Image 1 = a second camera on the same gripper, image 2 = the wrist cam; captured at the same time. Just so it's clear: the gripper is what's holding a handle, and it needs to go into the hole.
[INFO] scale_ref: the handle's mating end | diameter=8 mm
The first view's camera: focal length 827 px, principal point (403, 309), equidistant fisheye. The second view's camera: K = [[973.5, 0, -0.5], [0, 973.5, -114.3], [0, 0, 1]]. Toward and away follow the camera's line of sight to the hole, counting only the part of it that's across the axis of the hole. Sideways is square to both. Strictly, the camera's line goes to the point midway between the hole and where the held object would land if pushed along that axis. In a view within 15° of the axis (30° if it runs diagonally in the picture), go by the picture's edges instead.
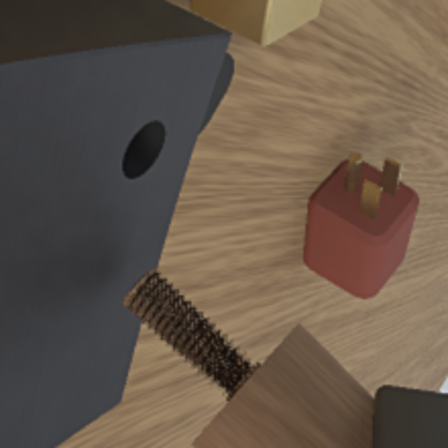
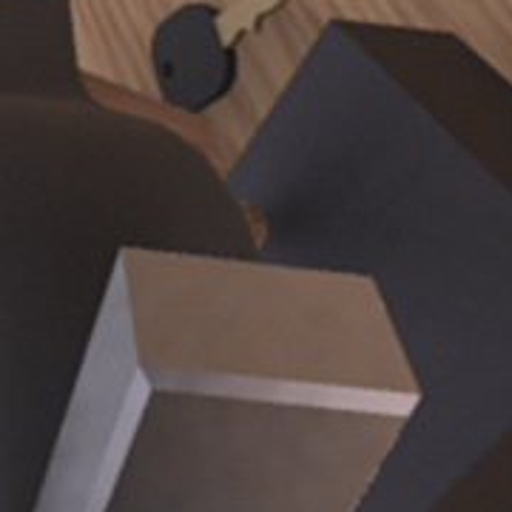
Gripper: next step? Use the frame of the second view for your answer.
Tilt the handle's back end 15° toward the bottom of the picture and 10° to the far side, pivoting on its tip. Move the handle 15.1 mm toward the bottom of the picture and 16.5 mm to the far side. Then slide it straight in.
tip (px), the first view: (138, 286)
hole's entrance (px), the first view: (144, 150)
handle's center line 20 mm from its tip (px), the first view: (234, 373)
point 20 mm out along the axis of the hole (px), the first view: (256, 217)
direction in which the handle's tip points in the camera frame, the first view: [-0.74, -0.67, -0.08]
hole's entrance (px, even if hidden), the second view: (207, 335)
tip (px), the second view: (245, 230)
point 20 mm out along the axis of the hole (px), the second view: (113, 347)
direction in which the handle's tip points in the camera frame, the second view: [0.73, 0.44, 0.52]
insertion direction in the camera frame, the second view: [0.84, 0.15, 0.52]
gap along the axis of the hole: 3.9 mm
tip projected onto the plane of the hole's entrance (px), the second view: (263, 229)
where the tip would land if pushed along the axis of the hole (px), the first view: (120, 273)
